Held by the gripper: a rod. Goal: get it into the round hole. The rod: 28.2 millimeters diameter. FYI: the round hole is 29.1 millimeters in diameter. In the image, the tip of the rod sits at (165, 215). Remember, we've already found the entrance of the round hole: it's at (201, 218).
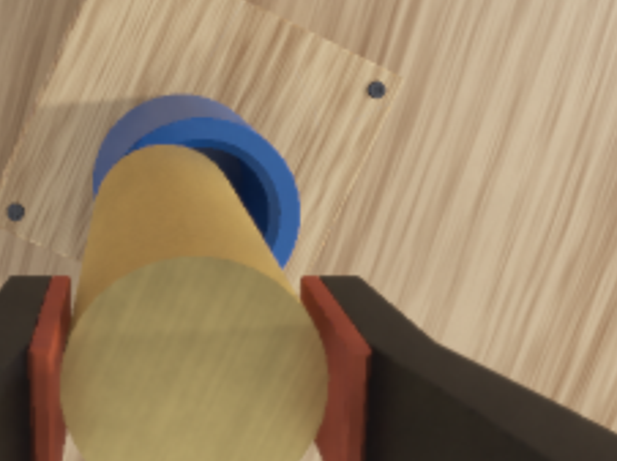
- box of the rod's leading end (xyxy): [94, 144, 236, 284]
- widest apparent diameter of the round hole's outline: 141 px
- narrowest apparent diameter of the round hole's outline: 136 px
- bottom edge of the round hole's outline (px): (200, 286)
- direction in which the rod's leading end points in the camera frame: [0.00, -0.25, 0.97]
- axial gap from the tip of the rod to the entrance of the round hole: 7.0 mm
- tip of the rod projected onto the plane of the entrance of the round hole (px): (161, 207)

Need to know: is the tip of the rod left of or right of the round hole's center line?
left

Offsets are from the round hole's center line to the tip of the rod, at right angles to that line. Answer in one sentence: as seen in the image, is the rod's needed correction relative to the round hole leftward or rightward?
Its needed correction is rightward.

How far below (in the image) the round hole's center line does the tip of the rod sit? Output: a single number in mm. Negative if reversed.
-2.5

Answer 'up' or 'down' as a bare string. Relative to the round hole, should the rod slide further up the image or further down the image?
down

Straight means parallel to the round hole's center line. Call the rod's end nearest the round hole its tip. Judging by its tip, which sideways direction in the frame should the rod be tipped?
Left

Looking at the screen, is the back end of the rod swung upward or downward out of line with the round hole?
upward
